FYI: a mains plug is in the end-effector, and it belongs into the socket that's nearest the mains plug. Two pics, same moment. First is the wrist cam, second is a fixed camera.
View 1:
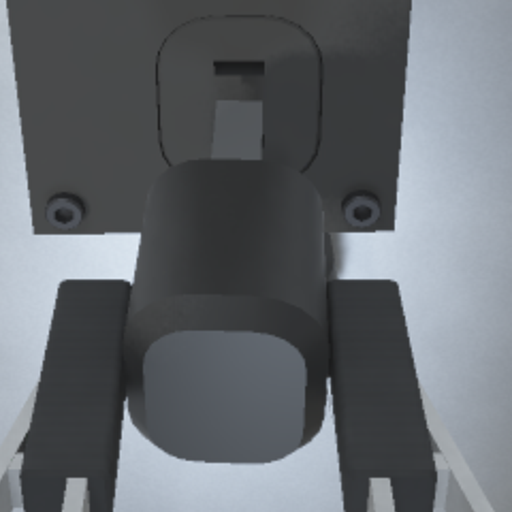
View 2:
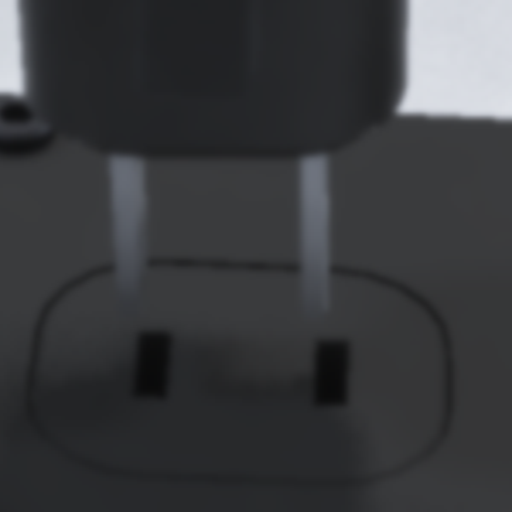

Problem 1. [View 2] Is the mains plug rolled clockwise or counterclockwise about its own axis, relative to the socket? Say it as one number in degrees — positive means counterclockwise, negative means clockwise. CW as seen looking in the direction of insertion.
-1
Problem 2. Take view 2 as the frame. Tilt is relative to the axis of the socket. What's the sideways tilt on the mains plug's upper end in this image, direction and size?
Left, 3°
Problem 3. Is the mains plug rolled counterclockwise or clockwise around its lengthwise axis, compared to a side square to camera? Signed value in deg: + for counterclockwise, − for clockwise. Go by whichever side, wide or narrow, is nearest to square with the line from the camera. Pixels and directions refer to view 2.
-4
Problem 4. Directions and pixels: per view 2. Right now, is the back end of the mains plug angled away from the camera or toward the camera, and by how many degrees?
Away from the camera, 3 degrees
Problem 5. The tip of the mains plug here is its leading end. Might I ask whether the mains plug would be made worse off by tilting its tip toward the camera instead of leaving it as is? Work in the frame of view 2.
Yes
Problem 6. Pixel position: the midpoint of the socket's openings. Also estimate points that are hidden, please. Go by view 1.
(239, 105)
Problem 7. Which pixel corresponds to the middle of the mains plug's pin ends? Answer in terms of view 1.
(239, 140)
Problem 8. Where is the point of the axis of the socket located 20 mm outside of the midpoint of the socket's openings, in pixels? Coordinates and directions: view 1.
(241, 192)
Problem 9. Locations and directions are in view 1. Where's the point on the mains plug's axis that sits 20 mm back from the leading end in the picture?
(233, 242)
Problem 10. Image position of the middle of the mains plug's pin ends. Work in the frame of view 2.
(224, 295)
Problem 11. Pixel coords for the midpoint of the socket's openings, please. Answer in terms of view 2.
(242, 368)
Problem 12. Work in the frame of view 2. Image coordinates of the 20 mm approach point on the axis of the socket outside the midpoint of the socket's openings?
(252, 141)
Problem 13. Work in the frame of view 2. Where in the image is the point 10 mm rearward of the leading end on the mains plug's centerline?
(221, 176)
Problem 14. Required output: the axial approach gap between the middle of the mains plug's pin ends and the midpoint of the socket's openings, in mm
7
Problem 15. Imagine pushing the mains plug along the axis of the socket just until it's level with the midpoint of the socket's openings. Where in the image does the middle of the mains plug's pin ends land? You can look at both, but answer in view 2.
(221, 366)
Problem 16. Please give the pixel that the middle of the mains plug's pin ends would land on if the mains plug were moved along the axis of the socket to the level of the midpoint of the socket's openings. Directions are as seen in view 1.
(239, 113)
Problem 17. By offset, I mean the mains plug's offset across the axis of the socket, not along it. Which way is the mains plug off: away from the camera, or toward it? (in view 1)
away
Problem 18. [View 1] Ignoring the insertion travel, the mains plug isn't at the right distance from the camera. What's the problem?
It's too far from the camera.
